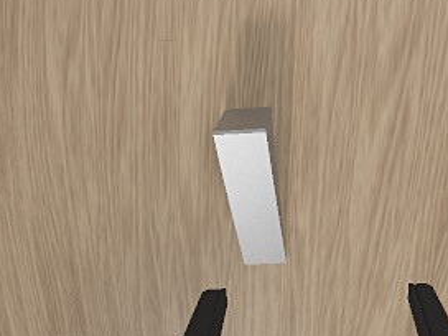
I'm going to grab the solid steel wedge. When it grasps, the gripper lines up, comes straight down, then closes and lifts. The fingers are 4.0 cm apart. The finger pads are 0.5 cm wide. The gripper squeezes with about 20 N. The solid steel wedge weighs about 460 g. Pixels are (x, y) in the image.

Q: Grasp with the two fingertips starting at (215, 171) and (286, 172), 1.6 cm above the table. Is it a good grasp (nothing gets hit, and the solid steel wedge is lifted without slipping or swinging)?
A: Yes.
